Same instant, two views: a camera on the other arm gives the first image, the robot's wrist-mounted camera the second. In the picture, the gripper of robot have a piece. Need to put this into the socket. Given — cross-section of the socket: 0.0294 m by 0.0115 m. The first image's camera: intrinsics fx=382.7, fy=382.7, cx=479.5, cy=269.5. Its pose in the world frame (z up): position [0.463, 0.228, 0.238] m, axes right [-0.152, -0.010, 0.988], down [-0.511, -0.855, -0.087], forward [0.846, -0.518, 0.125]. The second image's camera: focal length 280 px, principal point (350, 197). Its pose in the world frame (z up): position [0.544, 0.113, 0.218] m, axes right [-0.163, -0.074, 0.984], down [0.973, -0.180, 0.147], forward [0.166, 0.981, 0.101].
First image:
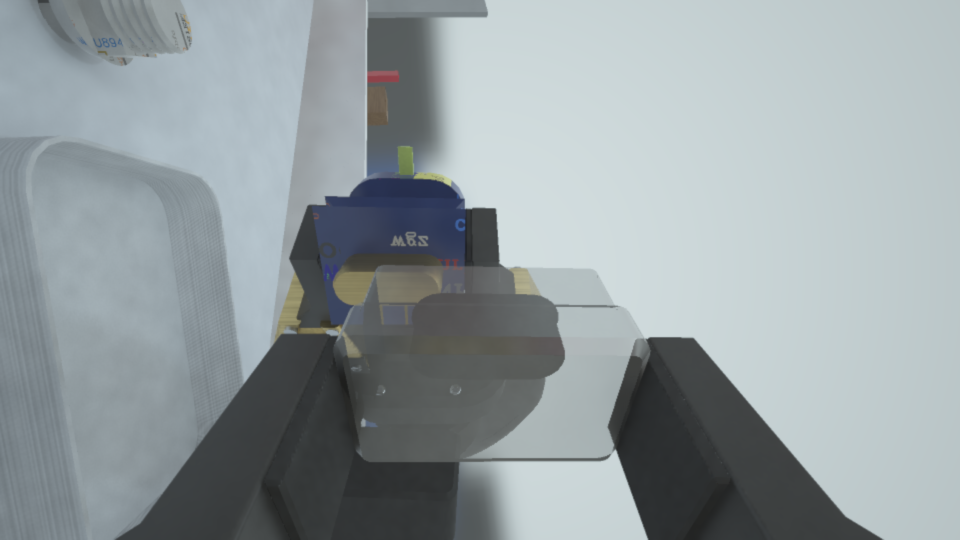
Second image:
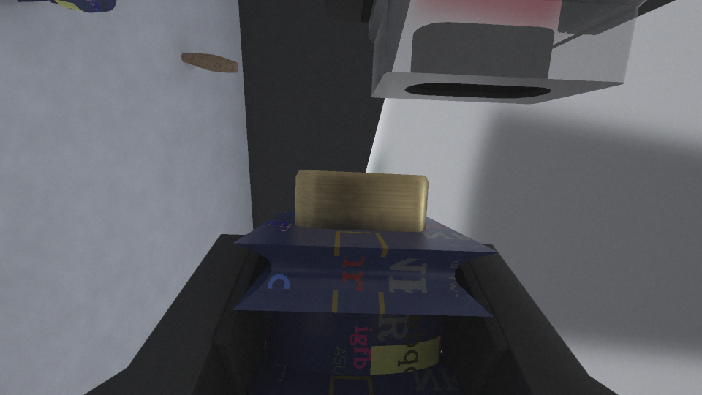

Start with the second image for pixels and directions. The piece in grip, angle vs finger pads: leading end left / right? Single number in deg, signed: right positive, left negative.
0

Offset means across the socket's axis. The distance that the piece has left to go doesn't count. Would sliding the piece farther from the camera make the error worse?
No

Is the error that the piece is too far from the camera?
No

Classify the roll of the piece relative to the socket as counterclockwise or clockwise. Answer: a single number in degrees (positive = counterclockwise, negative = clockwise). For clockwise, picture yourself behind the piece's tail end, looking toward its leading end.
0

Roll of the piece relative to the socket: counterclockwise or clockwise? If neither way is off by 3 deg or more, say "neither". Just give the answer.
neither

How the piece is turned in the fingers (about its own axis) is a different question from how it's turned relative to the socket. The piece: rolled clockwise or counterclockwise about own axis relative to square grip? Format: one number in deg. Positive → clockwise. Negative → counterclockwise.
0

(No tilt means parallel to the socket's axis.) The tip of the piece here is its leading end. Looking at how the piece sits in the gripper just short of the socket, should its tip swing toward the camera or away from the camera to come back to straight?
Its tip should swing 6° toward the camera.

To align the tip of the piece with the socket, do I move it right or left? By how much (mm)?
23 mm right

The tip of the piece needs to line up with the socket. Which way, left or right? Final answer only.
Right

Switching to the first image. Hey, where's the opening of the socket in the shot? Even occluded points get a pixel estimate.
(485, 319)

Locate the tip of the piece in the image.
(386, 289)

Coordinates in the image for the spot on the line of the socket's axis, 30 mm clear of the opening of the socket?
(481, 252)

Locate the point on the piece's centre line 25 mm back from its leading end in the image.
(400, 251)

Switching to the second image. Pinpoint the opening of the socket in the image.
(475, 91)

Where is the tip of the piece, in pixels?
(362, 172)

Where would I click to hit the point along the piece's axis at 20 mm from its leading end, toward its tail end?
(358, 264)

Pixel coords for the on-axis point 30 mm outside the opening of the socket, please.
(460, 221)

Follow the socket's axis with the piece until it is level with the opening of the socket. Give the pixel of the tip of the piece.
(366, 81)

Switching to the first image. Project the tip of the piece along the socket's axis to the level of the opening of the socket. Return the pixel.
(371, 336)

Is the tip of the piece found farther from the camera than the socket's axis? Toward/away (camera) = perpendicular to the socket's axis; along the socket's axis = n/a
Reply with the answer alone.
Yes

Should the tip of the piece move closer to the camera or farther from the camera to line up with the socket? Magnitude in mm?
9 mm closer

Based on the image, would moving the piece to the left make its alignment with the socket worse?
Yes
